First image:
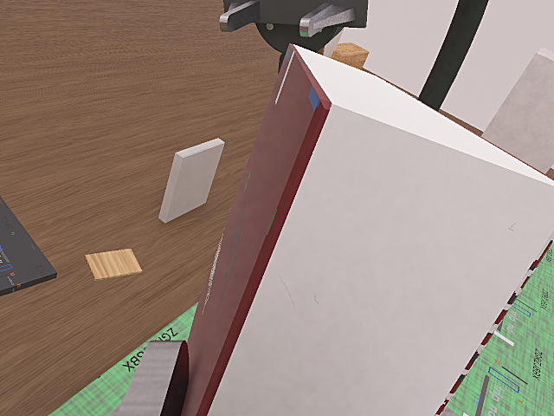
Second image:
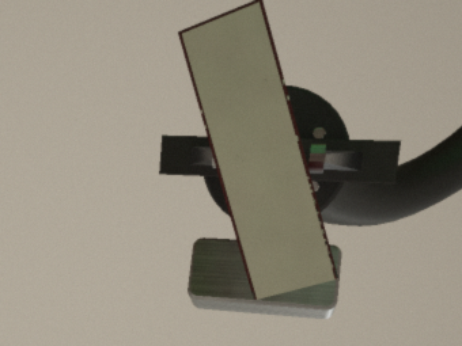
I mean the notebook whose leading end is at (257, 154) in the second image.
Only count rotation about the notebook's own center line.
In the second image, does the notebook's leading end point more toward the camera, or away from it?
toward

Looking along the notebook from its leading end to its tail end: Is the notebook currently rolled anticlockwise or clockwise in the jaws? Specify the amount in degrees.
anticlockwise, 21°

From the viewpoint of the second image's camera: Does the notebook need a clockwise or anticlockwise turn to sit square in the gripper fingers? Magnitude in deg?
clockwise, 21°

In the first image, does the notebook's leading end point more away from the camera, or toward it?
away

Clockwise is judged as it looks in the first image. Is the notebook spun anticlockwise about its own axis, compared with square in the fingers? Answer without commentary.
no
